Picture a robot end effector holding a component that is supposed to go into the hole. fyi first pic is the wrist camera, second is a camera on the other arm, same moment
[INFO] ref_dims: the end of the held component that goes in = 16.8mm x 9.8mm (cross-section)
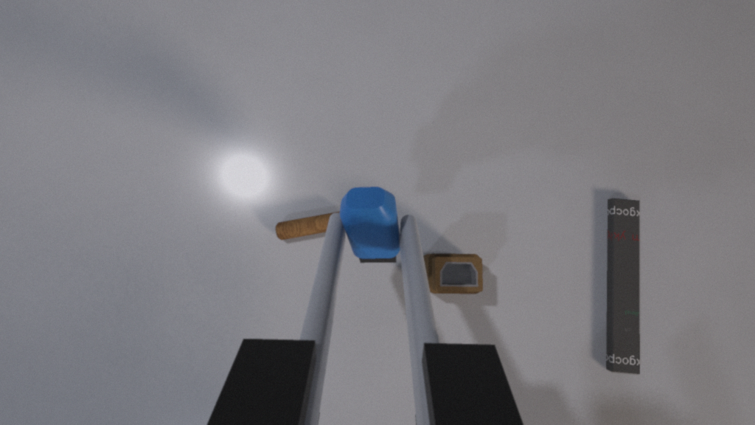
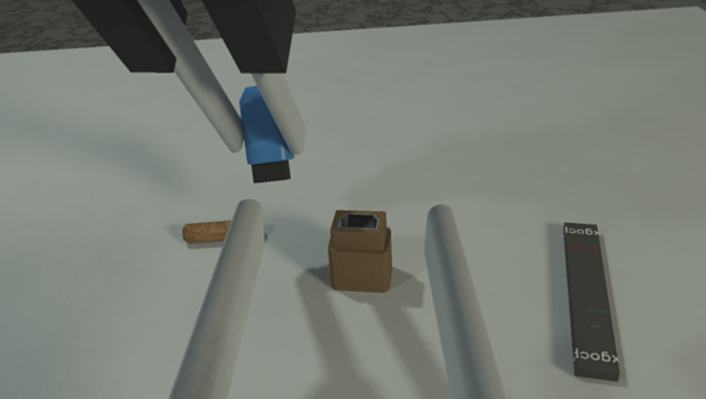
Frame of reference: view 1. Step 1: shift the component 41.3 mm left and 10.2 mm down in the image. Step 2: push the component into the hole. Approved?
No. That move goes the wrong way. Tilt the component's back end 7 degrees right and 27 degrees down in the image, pivoting on its tip. Shift the component 41.3 mm right and 10.2 mm down in the image. Then slide it straight in.
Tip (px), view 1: (378, 253)
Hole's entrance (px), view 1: (458, 274)
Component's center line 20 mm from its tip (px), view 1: (373, 231)
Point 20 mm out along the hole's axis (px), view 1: (469, 275)
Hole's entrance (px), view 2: (358, 221)
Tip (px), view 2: (273, 181)
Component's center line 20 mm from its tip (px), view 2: (268, 139)
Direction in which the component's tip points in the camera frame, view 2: [0.12, 0.99, 0.09]
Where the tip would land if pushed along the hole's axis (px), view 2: (277, 206)
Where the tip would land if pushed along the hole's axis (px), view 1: (378, 254)
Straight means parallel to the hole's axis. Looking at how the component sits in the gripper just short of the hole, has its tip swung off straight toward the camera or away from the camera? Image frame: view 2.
Its tip has swung 28° toward the camera.
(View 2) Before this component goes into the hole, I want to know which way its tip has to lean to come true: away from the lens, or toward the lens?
Away from the lens
